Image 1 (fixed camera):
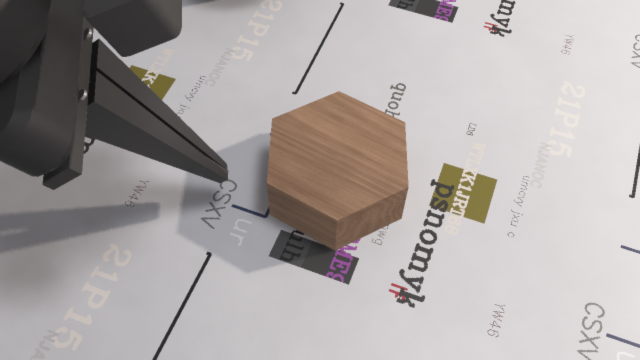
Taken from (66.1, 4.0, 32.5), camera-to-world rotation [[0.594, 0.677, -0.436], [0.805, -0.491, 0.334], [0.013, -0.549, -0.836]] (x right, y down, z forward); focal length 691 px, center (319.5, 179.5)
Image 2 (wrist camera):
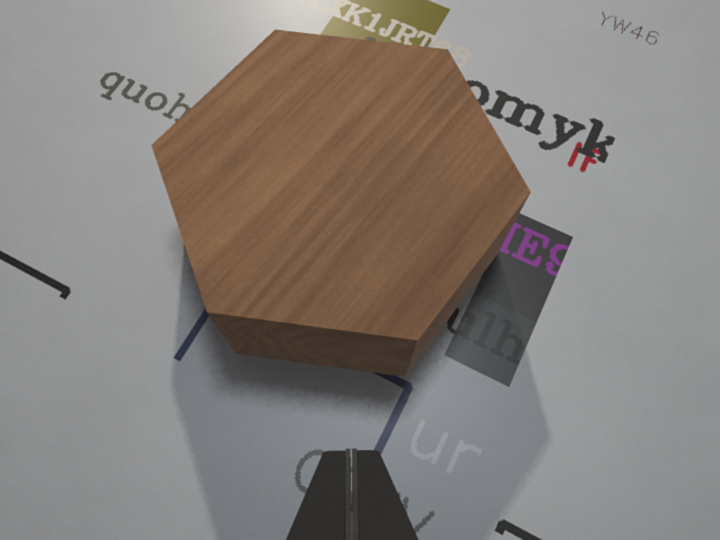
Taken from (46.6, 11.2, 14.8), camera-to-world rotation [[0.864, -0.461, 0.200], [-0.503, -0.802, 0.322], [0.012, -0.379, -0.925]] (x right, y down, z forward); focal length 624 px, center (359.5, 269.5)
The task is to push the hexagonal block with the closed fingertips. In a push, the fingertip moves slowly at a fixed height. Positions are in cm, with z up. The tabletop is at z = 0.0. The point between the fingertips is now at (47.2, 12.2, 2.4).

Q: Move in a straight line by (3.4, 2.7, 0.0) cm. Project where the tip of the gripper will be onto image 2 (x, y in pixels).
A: (424, 266)

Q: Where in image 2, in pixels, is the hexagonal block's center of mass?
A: (340, 203)

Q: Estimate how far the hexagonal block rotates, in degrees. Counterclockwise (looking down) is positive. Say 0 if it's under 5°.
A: 18

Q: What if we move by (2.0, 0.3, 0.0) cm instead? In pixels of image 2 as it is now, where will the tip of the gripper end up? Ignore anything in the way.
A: (427, 392)

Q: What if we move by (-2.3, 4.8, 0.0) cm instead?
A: (142, 308)
